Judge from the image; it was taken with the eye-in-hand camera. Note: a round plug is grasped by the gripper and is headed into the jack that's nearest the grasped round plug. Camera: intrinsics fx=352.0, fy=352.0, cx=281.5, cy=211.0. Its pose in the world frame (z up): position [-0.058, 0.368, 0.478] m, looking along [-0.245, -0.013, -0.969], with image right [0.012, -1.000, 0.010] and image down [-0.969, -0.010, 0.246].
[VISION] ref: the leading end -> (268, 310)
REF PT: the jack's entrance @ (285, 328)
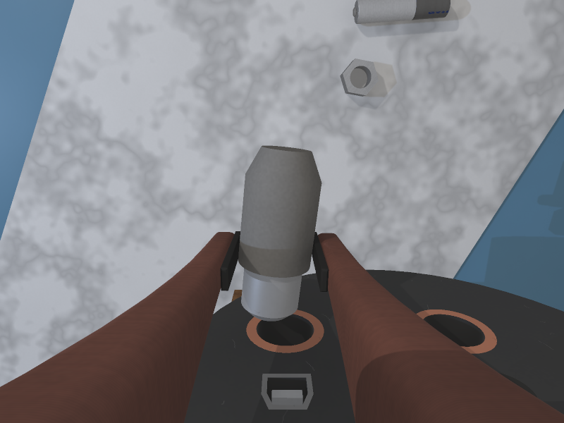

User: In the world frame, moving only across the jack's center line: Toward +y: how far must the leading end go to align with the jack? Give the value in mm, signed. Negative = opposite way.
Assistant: -4.5
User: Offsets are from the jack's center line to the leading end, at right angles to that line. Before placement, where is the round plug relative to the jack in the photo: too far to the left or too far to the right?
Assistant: It's too far to the left.
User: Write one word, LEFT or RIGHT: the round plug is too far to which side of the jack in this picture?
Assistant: LEFT
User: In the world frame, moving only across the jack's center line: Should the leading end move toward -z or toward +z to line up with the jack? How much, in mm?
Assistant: 0.1 mm +z
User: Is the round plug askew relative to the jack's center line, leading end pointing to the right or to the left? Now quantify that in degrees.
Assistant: 6 degrees left
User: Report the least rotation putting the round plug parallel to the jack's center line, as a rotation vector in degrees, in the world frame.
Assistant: [0, 0, 6]
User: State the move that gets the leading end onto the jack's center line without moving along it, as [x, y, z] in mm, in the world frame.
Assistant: [0.0, -4.5, 0.1]
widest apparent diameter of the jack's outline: 58 px
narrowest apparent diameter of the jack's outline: 33 px
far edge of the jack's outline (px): (284, 313)
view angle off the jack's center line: 57 degrees
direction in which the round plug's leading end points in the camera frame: [-0.11, 0.96, 0.25]
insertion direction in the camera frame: [-0.01, 0.97, 0.25]
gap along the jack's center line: 5.4 mm
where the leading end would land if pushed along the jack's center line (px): (268, 328)
